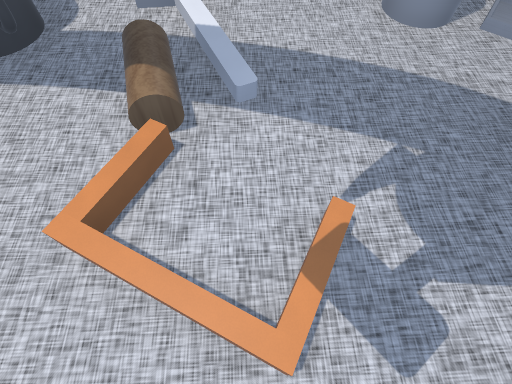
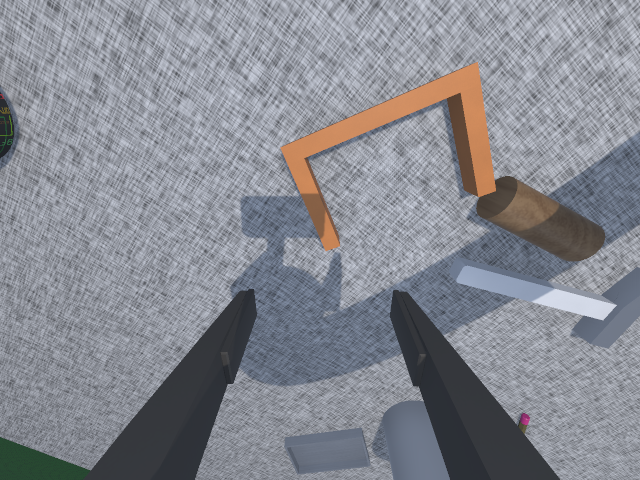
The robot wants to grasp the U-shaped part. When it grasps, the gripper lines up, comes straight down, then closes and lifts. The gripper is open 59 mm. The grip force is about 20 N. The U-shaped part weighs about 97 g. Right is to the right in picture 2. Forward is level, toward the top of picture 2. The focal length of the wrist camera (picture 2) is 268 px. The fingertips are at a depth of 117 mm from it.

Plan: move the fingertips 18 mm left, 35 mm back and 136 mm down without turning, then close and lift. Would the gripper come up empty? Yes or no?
Yes
